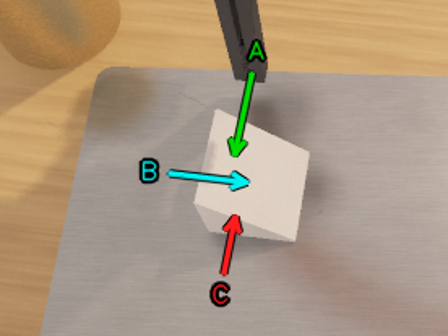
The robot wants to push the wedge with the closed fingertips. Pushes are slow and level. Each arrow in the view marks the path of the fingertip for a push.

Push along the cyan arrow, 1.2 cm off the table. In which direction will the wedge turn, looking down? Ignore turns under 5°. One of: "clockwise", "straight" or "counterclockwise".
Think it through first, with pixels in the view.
The push goes from (170, 173) to (246, 182).
In the view, it goes mostly right.
The center of mass is at (245, 180).
The push's line passes through the center of mass.
Pushing right, through the center of mass, slides it with almost no turn.
Answer: straight
